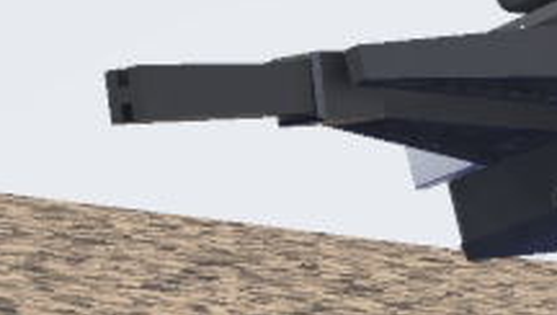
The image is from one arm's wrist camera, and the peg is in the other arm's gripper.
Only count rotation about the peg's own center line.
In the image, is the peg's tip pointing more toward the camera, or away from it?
Toward
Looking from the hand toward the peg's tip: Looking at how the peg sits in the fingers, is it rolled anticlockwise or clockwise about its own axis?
Anticlockwise
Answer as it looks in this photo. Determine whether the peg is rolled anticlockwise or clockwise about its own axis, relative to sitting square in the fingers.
Clockwise
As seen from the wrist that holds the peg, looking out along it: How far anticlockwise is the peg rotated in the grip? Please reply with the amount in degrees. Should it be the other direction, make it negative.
12
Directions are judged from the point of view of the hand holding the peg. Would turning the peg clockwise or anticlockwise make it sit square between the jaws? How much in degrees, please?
12° clockwise
